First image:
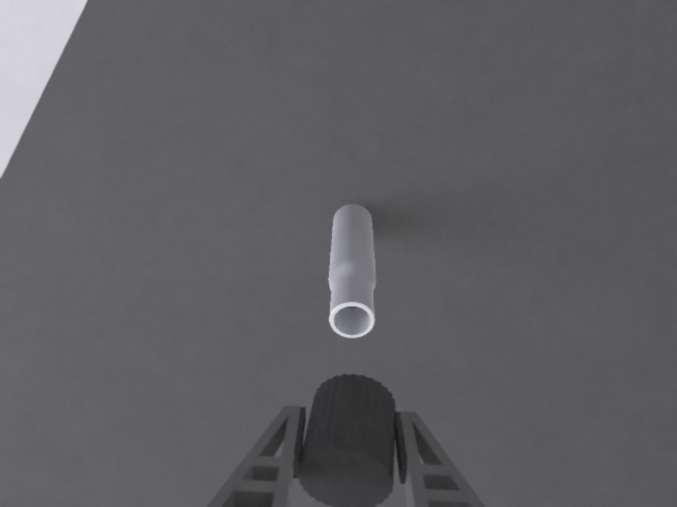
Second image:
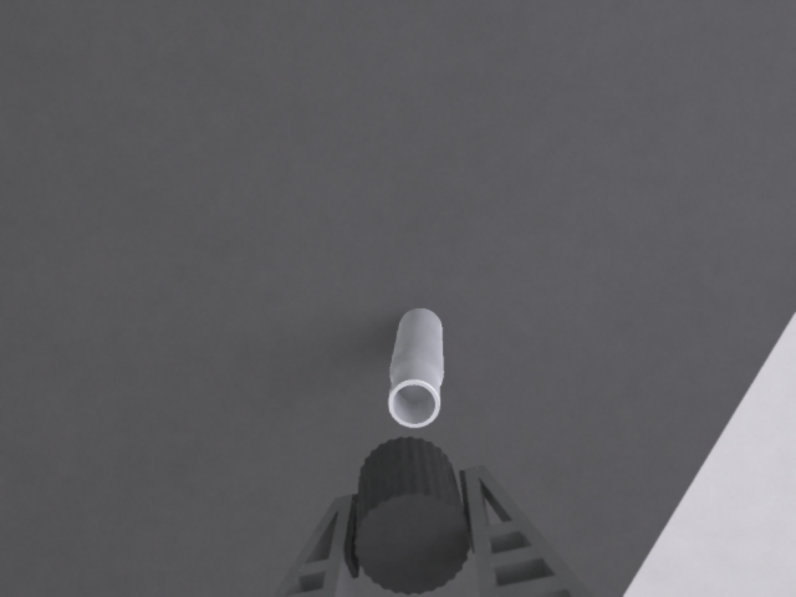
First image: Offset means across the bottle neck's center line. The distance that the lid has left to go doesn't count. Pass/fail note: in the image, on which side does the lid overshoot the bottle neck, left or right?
Right
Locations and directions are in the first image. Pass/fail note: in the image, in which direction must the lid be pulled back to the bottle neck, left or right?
Left
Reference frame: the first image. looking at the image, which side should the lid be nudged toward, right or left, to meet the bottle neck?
left
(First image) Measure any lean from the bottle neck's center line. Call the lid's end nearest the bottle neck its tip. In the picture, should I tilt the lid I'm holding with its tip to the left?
Yes
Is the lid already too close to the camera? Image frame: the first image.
Yes
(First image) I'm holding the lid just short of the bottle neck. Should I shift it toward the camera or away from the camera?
I should shift it away from the camera.
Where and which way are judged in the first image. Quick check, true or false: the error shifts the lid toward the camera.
True
